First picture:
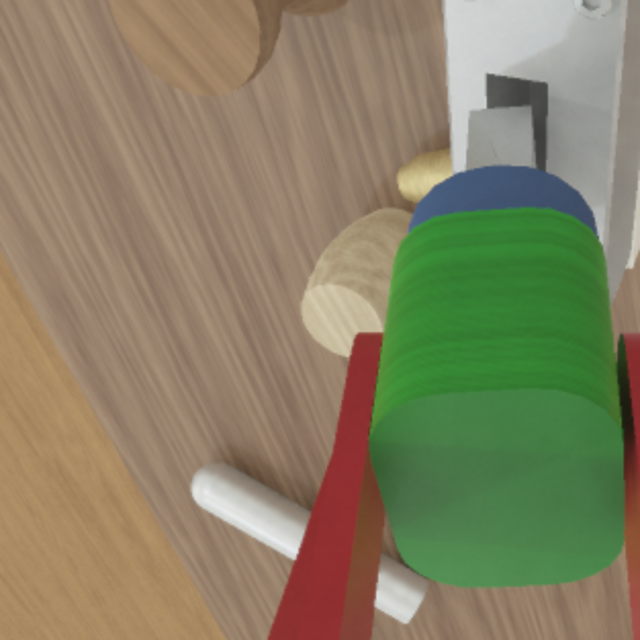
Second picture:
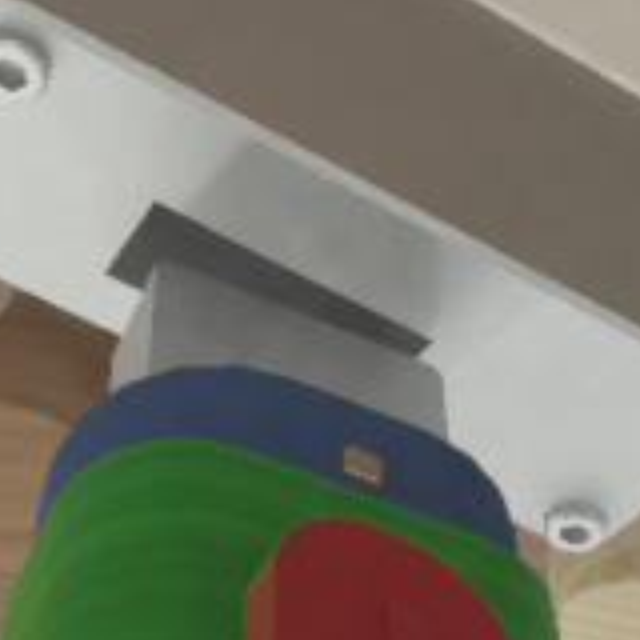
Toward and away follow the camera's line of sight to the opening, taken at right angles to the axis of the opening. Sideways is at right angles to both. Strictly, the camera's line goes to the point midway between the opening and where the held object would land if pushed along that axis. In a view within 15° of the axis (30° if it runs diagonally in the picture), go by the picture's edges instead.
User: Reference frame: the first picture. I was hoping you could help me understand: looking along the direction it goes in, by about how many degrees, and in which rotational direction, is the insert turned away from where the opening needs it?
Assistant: 5° counterclockwise

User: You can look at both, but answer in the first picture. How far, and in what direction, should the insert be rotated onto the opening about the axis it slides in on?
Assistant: 5 degrees clockwise

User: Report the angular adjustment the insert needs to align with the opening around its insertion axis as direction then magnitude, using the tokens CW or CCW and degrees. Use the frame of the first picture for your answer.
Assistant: CW 5

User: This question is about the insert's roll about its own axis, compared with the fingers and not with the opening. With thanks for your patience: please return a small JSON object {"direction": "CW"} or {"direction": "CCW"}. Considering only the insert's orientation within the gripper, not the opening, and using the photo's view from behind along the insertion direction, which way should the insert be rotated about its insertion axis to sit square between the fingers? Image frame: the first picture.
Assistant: {"direction": "CW"}

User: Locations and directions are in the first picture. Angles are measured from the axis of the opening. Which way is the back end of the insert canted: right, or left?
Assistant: It's canted right.

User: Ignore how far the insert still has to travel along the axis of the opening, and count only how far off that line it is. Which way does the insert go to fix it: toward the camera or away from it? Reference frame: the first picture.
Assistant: Toward the camera, 1.9 mm.

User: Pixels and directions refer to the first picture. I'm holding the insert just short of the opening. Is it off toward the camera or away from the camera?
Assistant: It's off away from the camera.
